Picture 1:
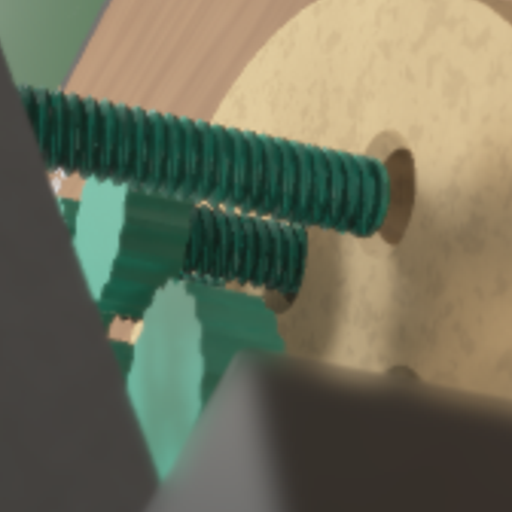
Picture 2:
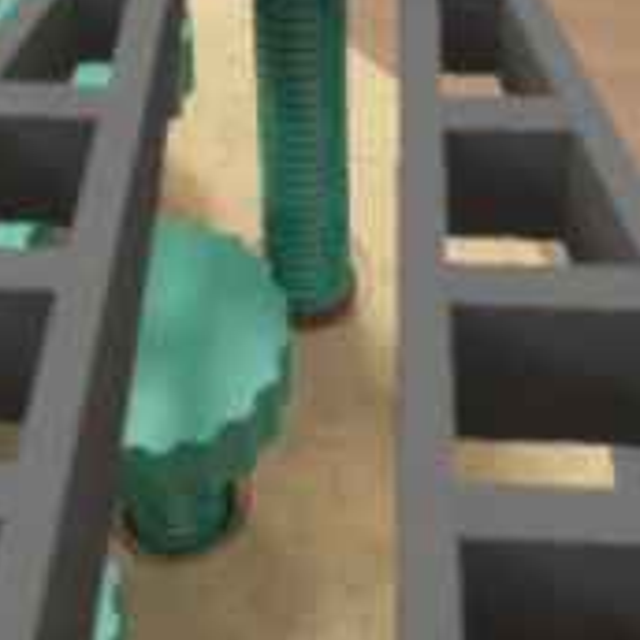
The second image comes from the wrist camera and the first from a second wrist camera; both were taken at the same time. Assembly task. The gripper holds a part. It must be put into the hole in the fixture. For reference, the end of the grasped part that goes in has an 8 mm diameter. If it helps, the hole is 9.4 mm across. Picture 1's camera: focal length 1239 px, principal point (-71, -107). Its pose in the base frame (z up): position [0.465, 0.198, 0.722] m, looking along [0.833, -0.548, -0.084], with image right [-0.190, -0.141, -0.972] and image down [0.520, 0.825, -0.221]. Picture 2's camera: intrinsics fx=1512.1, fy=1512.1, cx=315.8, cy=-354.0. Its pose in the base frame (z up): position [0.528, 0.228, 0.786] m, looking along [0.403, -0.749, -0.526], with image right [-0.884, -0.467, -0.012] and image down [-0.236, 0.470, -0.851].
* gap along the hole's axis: 1 mm
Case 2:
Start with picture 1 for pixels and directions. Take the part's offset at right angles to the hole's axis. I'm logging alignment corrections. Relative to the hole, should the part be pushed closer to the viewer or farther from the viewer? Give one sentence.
It should be pushed farther from the viewer.
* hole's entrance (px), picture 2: (307, 274)
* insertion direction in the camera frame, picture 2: [0.01, 0.85, 0.53]
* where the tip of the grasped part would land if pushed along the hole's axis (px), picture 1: (385, 201)
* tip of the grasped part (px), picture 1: (371, 198)
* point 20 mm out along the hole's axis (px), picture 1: (185, 150)
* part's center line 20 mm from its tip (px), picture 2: (302, 125)
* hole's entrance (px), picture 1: (382, 192)
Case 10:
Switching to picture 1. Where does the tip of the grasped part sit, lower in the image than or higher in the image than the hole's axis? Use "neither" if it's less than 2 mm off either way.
neither
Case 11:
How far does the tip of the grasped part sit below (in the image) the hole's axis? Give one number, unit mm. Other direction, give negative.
1
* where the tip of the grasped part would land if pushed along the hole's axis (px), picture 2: (306, 284)
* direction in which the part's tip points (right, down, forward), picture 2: [0.01, 0.85, 0.53]
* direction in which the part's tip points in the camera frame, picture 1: [0.97, 0.22, 0.08]
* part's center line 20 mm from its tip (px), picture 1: (172, 155)
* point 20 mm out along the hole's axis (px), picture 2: (303, 126)
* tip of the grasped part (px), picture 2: (306, 274)
